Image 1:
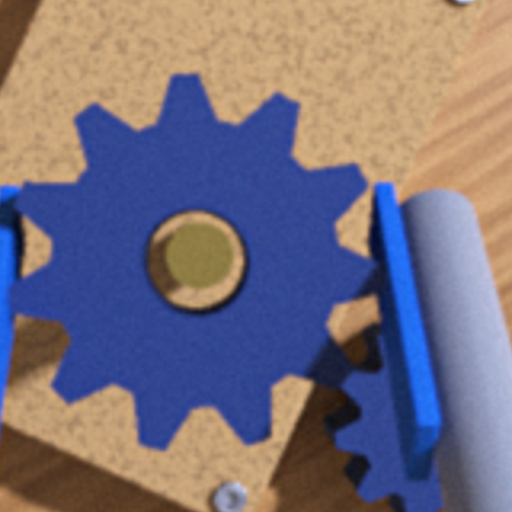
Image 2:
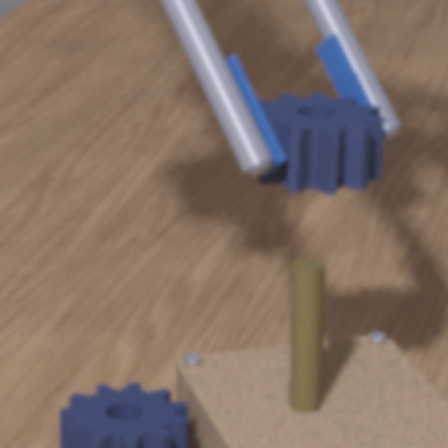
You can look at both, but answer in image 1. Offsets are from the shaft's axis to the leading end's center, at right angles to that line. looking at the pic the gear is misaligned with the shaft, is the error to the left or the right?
to the left
